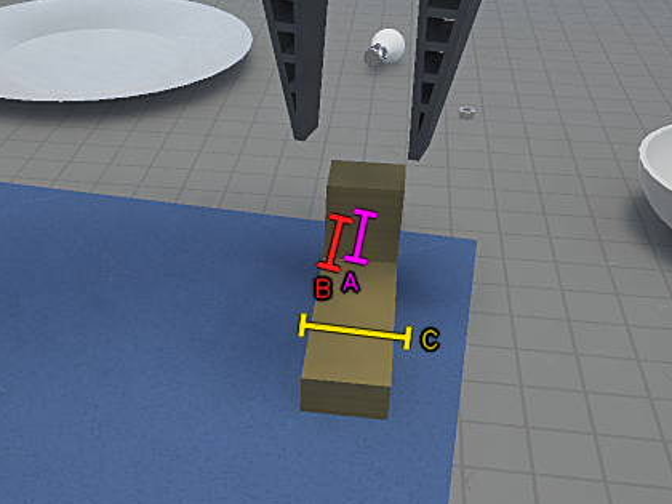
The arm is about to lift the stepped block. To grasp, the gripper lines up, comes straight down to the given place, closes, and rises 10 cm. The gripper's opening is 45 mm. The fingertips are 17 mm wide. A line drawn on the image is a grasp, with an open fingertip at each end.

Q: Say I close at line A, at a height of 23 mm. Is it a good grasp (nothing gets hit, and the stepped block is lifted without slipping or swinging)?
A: Yes.
